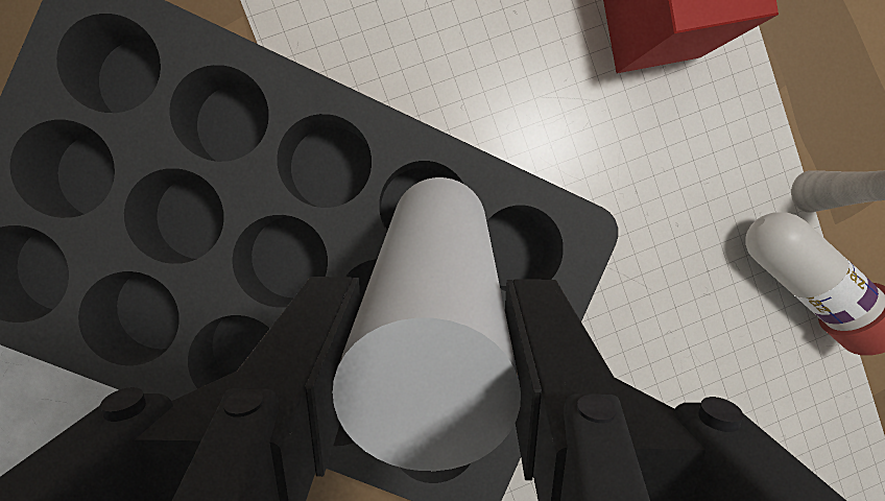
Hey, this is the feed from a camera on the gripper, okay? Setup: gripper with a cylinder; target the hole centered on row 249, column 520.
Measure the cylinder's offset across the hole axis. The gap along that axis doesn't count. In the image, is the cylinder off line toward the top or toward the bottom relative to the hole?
Toward the top
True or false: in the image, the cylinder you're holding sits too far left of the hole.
True
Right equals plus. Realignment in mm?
29.2 mm
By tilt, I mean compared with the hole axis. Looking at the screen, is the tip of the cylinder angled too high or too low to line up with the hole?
Too high
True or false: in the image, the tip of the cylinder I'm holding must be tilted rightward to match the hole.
False
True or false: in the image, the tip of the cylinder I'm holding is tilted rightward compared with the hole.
True
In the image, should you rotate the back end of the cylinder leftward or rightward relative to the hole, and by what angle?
Rightward, 6°
